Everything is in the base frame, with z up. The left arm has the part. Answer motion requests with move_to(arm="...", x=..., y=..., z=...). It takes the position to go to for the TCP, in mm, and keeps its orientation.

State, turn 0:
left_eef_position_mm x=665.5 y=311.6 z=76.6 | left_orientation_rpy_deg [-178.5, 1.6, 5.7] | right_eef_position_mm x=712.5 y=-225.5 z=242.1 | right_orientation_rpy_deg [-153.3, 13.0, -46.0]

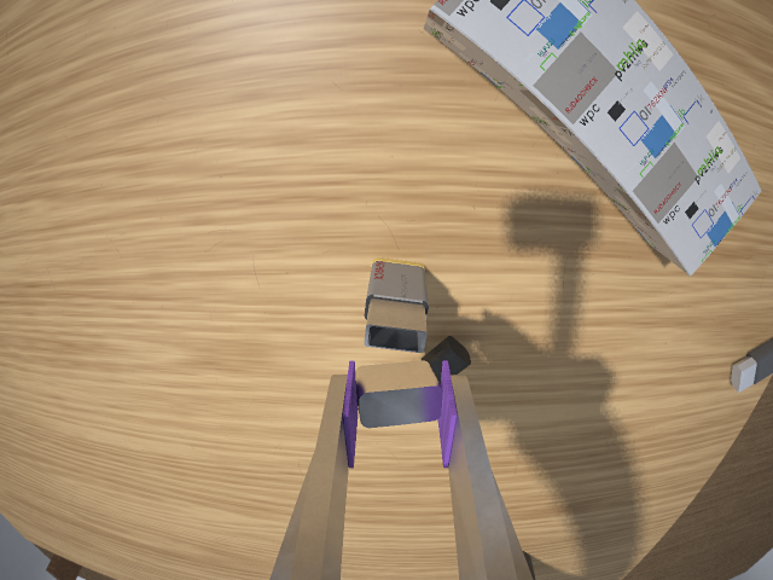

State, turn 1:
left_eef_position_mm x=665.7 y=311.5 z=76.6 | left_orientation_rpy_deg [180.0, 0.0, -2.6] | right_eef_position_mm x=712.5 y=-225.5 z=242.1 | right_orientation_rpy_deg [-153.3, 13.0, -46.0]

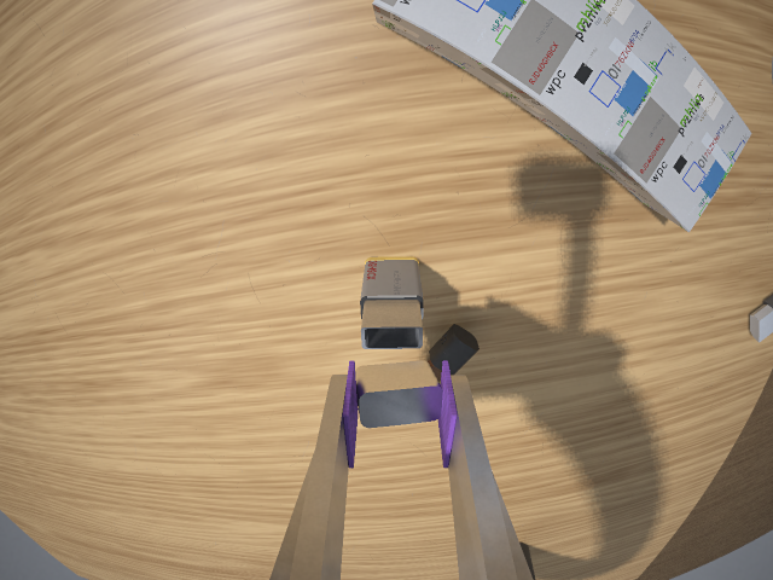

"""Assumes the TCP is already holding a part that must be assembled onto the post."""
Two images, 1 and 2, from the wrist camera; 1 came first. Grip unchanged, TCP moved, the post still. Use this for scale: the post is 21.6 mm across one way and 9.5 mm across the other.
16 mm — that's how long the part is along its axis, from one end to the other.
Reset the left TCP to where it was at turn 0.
move_to(arm="left", x=665.5, y=311.6, z=76.6)
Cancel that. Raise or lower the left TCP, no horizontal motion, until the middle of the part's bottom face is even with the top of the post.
move_to(arm="left", x=665.7, y=311.5, z=60.5)
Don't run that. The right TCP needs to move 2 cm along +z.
move_to(arm="right", x=712.5, y=-225.5, z=262.1)
